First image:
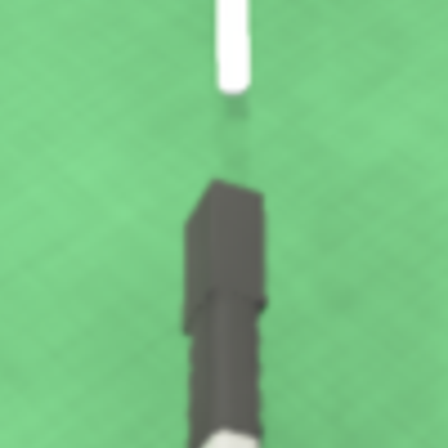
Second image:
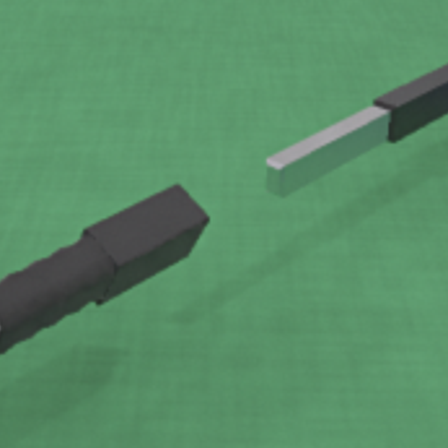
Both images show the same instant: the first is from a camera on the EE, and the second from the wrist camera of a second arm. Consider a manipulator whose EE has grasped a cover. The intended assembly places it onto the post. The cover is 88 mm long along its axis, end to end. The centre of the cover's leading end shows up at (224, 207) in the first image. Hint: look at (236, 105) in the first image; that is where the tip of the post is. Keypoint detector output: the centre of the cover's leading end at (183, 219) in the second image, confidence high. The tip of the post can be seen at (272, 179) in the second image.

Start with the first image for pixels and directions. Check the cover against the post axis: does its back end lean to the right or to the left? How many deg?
left, 1°
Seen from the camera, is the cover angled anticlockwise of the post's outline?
No
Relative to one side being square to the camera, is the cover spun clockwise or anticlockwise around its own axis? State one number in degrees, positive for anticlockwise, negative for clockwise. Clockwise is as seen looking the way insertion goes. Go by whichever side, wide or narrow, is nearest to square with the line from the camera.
-24
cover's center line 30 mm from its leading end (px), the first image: (224, 385)
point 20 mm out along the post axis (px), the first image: (239, 204)
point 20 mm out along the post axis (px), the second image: (193, 221)
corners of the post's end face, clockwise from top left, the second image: (267, 164), (279, 168), (278, 194), (266, 190)
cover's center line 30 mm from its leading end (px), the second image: (37, 297)
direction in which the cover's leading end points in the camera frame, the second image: [0.66, -0.43, 0.62]
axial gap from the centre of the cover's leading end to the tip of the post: 19.9 mm
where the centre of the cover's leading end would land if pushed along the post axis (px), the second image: (262, 178)
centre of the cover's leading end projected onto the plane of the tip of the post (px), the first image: (221, 109)
